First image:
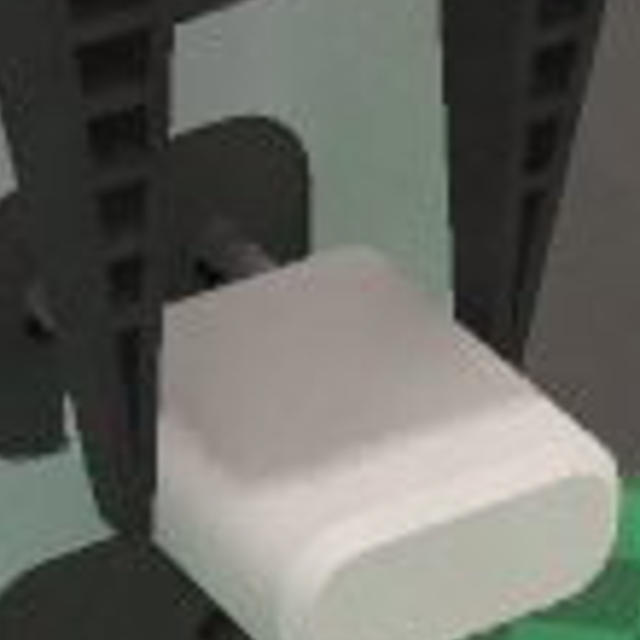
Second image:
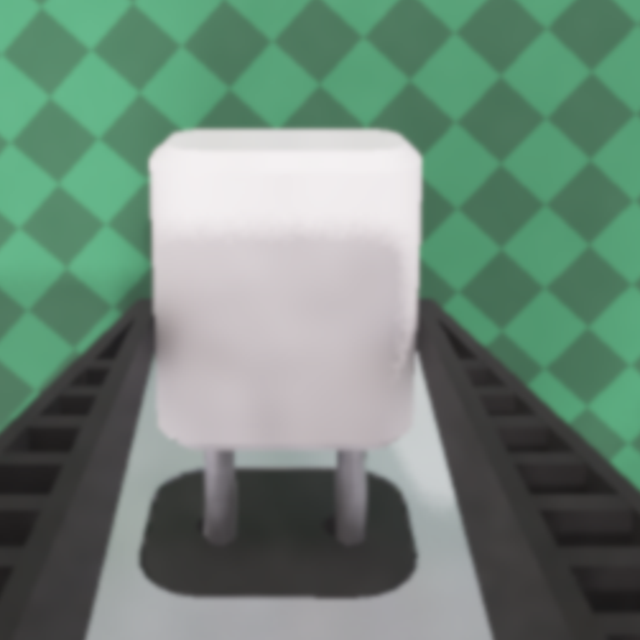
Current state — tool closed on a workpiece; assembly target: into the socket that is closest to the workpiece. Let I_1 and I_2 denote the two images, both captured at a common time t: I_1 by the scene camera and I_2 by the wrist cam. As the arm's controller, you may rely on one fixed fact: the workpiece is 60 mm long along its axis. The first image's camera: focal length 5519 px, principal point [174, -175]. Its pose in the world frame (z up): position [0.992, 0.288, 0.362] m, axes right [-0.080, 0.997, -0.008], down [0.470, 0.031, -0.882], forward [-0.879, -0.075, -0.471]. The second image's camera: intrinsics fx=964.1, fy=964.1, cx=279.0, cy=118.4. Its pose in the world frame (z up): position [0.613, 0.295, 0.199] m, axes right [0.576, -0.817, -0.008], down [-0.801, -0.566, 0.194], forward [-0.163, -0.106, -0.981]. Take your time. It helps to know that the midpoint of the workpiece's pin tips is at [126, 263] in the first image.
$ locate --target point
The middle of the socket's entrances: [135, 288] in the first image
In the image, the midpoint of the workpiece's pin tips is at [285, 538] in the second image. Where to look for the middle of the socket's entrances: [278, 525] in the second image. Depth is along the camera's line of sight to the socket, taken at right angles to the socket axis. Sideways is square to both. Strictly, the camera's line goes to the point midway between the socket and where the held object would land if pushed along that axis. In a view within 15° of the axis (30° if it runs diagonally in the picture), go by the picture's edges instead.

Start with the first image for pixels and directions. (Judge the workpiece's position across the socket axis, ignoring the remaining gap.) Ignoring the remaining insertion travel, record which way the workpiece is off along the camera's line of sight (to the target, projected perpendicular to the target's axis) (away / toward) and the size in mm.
Toward, 3.3 mm
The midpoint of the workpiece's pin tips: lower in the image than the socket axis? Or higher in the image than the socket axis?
higher
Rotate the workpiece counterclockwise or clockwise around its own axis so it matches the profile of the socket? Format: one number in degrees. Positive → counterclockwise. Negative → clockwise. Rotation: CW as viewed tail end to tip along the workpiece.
0
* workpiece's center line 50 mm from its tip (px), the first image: [404, 519]
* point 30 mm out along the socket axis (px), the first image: [296, 438]
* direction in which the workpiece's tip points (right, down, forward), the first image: [-0.51, -0.40, 0.76]
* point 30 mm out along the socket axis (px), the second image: [278, 338]
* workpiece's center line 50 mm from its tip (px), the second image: [285, 211]
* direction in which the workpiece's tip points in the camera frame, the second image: [0.00, 0.98, 0.19]
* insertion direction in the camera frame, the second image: [0.00, 0.98, 0.19]
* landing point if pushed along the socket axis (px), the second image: [285, 539]
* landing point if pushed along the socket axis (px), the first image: [125, 262]
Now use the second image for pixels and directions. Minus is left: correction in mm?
-1.0 mm
